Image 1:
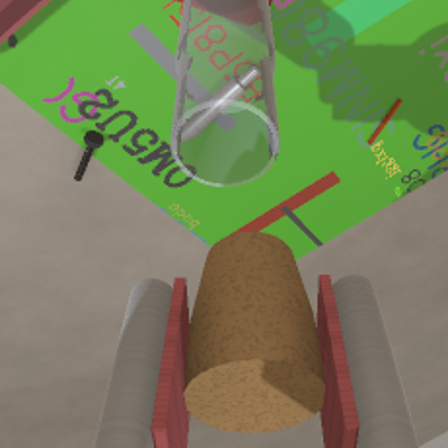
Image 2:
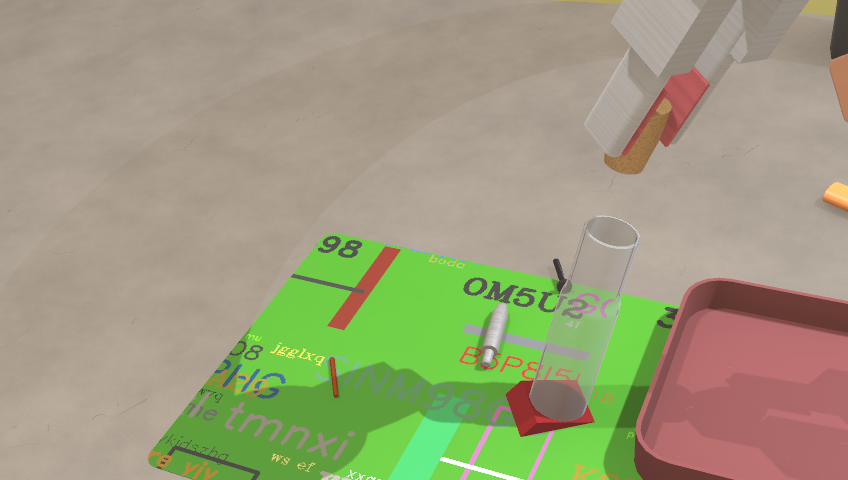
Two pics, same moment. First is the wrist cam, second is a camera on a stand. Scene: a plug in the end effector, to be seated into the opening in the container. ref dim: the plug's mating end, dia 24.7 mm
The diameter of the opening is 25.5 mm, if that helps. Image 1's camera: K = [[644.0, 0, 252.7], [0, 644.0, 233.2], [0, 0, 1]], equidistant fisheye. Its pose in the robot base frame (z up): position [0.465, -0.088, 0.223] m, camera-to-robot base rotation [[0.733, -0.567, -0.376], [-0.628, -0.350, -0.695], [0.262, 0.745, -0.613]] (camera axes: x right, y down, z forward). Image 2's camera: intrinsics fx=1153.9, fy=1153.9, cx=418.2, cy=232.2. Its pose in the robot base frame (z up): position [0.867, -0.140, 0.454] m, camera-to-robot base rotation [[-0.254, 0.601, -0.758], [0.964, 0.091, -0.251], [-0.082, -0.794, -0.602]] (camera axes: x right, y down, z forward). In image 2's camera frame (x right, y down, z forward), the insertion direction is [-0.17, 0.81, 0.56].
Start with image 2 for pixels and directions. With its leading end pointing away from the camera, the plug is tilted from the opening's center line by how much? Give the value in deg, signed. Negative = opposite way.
0.2
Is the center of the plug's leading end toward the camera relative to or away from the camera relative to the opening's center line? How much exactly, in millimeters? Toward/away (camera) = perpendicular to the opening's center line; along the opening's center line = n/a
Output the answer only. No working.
toward, 3.1 mm
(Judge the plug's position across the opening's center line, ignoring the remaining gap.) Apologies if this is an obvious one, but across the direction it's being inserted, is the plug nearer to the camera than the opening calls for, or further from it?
nearer
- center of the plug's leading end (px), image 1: (250, 262)
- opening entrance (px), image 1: (225, 146)
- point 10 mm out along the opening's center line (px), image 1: (224, 170)
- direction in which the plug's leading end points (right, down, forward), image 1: [-0.03, -0.70, 0.71]
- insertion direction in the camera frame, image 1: [-0.03, -0.70, 0.71]
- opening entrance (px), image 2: (612, 231)
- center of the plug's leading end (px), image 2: (623, 163)
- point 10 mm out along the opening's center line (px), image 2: (617, 214)
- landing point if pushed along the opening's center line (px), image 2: (601, 231)
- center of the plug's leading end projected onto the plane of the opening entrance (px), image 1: (246, 151)
